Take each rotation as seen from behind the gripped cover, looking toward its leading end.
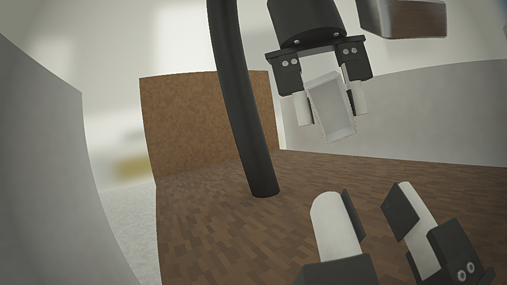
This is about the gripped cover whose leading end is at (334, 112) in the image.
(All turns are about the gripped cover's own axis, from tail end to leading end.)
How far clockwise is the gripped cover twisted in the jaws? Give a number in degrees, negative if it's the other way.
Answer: 11
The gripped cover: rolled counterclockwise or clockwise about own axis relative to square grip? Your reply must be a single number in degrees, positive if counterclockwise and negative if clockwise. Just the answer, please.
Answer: -11
